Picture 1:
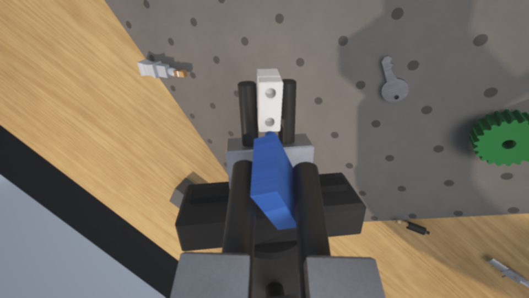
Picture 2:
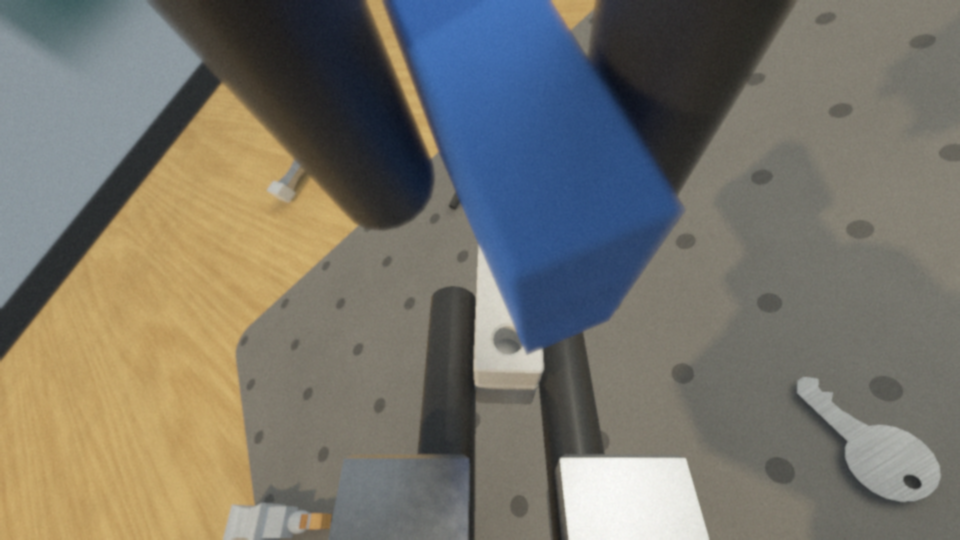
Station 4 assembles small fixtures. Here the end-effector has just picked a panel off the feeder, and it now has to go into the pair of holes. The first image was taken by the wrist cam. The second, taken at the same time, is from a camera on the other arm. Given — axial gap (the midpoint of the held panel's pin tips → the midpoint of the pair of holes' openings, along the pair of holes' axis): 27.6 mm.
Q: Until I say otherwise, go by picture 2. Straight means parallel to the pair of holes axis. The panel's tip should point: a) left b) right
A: a
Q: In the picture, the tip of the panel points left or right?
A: right
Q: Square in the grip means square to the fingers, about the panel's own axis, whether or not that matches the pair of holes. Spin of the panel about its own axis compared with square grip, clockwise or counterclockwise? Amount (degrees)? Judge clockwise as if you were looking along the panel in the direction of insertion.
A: counterclockwise, 22.6 deg
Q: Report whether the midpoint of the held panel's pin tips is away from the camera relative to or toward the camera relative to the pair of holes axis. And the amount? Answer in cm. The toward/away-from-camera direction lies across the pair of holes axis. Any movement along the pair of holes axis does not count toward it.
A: toward, 0.67 cm
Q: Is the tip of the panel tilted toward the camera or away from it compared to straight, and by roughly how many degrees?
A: Away from the camera, 13.7°
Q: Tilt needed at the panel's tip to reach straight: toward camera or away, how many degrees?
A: Toward, 13.7°
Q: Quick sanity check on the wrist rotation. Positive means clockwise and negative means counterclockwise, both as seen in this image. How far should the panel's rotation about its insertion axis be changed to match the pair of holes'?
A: 22.6°
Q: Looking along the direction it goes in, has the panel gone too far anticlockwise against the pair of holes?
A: Yes
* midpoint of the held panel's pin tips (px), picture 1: (276, 145)
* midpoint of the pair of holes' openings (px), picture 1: (270, 108)
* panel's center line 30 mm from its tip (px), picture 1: (277, 199)
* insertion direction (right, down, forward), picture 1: [-0.10, -0.59, 0.80]
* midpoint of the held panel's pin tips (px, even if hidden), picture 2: (517, 247)
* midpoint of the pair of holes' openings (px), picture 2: (508, 297)
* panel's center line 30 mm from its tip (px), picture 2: (500, 110)
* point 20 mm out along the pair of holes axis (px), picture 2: (514, 240)
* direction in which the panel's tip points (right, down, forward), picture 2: [0.12, 0.32, 0.94]
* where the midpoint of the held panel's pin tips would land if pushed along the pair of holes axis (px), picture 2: (508, 327)
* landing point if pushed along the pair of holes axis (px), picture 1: (270, 118)
